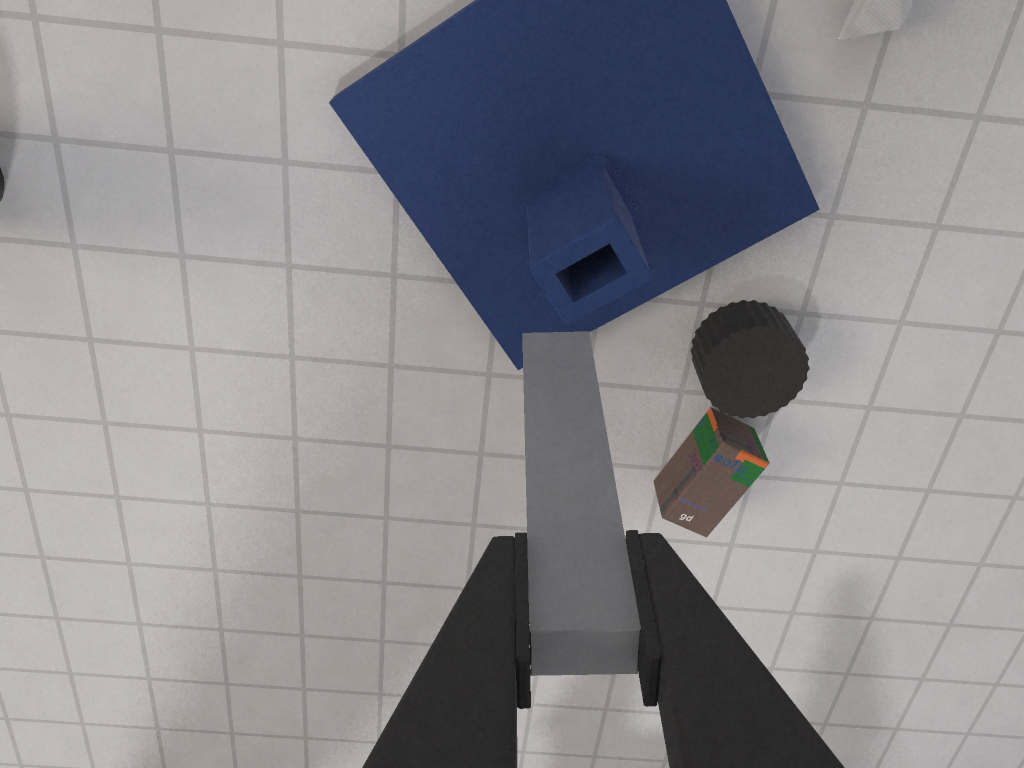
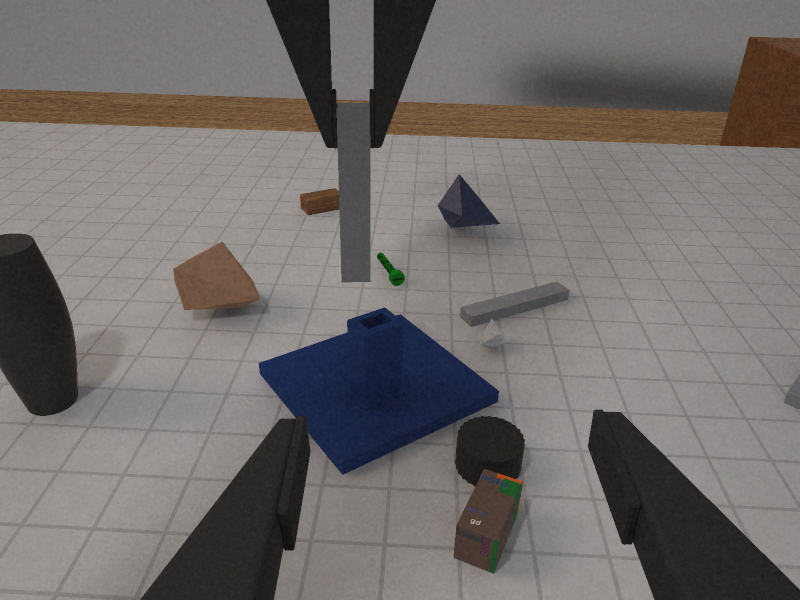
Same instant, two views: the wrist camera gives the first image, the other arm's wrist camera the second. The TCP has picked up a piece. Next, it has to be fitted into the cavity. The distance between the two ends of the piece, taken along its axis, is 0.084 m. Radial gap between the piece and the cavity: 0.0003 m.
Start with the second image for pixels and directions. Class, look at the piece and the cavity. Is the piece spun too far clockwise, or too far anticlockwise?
clockwise
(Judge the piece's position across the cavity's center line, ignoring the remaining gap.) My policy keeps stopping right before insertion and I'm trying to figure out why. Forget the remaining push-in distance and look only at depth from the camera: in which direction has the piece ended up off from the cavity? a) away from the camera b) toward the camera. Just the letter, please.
b
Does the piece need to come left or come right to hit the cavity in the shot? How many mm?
Right, 10 mm
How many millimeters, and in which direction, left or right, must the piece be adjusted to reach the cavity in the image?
10 mm, right
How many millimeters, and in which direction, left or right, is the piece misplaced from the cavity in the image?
10 mm, left
